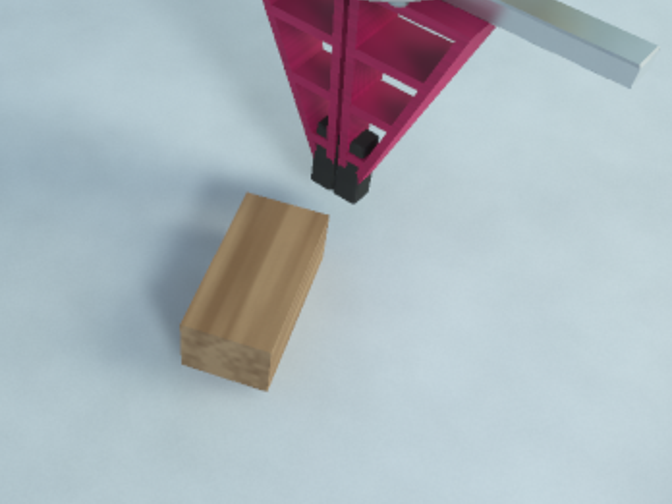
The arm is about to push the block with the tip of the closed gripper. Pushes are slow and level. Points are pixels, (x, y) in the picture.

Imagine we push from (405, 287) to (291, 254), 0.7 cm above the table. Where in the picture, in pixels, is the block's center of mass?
(256, 288)

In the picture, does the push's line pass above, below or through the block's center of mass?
Above it

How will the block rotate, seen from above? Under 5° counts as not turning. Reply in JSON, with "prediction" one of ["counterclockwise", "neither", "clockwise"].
{"prediction": "counterclockwise"}
